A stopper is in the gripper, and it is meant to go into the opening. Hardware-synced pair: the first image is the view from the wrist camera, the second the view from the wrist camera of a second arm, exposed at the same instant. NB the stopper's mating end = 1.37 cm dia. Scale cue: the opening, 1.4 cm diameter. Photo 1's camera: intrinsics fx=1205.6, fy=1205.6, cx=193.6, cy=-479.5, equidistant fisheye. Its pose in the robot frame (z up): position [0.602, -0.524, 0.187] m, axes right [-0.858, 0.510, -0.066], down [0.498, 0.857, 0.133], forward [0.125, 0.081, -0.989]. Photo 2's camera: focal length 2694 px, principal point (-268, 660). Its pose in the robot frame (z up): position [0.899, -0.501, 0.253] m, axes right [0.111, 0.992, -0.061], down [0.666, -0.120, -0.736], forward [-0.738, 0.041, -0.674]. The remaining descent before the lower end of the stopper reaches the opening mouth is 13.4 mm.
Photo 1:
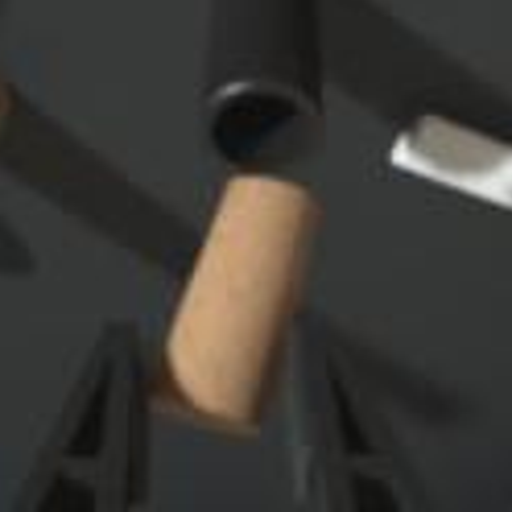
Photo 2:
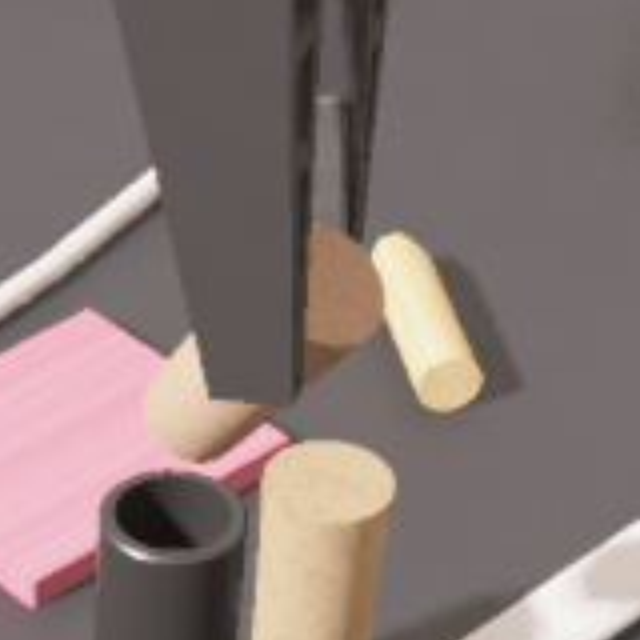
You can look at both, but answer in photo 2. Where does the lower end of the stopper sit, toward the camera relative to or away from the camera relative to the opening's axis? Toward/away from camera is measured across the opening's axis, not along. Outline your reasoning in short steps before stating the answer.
Photo 2: tip at (191, 415), opening at (172, 513)
Photo 1: tip at (273, 196), opening at (261, 132)
Let g be the gap along the axis, d the offset away from photo 2's camera, and s the offset to the right in photo 2
s ≈ 1.4 mm
In photo 2 it looks 11.4 mm out along the axis: 0.77 g + 0.63 d = 11.4
In photo 1 it looks 2.0 mm across the axis (right is positive): 0.97 d + 0.26 s = 2.0
Solving: g = 13.4 mm, d = 1.7 mm
Final answer: away

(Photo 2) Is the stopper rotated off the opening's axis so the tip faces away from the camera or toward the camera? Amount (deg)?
away, 23 degrees

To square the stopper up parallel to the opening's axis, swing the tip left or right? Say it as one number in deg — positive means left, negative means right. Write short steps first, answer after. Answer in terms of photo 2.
Tip at (191, 415)
30 mm back along its center line: (315, 293)
If it were straight, that would be at (205, 196)
The difference has a component of 114.4 px right
At about 9.43 px/mm, that's 114.4 / 9.43 = 12.1 mm
Its rear end leans asin(12.1 / 30) = 24° that way, so its tip points left
Final answer: -24
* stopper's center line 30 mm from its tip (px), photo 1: (207, 403)
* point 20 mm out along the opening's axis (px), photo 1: (258, 222)
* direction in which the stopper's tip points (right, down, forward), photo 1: [0.29, -0.59, 0.75]
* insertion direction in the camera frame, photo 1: [0.07, -0.13, 0.99]
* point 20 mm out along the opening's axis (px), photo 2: (181, 378)
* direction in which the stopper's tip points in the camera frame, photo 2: [-0.29, 0.36, 0.89]
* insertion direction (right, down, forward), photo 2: [0.06, 0.74, 0.67]
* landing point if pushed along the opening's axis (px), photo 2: (185, 505)
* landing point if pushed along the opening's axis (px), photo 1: (274, 138)

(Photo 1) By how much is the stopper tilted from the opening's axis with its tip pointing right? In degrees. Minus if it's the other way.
14
